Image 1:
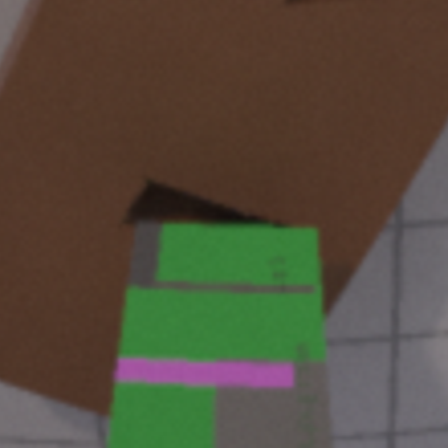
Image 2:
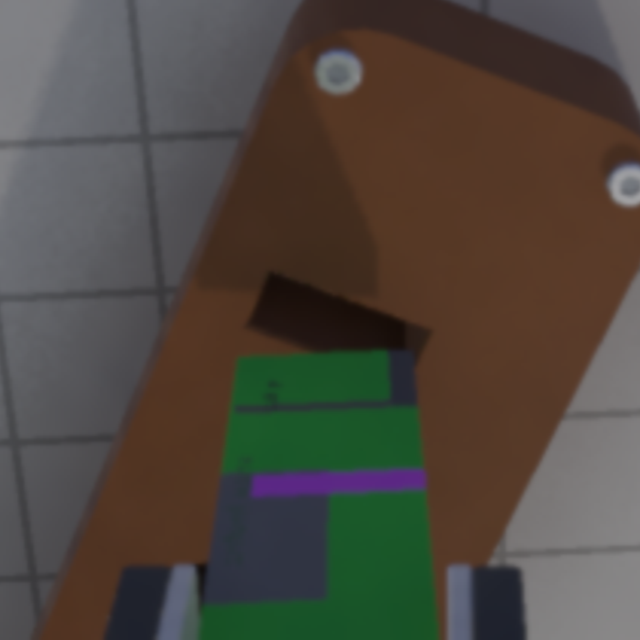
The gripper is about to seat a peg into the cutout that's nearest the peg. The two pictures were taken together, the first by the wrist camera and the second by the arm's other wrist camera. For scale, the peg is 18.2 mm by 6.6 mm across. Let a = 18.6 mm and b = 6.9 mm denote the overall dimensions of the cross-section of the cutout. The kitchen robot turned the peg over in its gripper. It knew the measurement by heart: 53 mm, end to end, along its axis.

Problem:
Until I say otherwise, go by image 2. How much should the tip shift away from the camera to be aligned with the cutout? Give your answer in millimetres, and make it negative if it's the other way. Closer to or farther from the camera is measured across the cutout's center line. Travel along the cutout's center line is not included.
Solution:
-2

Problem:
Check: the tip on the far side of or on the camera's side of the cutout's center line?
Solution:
far side

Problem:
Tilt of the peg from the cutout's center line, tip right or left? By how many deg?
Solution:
2 deg left

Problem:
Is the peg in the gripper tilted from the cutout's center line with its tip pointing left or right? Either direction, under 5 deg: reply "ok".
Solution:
ok

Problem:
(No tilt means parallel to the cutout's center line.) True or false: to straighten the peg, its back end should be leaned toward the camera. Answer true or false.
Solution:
false

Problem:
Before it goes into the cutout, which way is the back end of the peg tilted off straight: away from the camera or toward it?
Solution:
The back end is tilted 3° toward the camera.

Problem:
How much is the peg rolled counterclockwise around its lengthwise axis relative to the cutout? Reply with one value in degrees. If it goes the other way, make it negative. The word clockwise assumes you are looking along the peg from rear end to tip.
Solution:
23

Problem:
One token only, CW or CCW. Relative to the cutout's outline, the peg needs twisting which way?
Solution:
CW
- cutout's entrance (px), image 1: (215, 231)
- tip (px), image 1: (226, 249)
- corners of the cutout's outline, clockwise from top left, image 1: (147, 181), (307, 234), (280, 277), (123, 226)
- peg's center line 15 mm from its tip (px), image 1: (223, 346)
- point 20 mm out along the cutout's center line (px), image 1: (220, 350)
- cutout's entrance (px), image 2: (338, 328)
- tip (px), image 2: (326, 381)
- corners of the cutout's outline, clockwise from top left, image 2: (269, 272), (429, 330), (404, 382), (246, 325)
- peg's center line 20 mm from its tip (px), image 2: (323, 502)
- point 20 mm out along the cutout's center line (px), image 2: (327, 445)
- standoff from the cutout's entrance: 6 mm
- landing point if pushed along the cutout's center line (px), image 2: (329, 347)
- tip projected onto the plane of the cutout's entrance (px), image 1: (224, 215)

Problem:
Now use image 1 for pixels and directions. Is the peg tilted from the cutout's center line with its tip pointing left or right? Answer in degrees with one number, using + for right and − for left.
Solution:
3

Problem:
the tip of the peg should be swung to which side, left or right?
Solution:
left
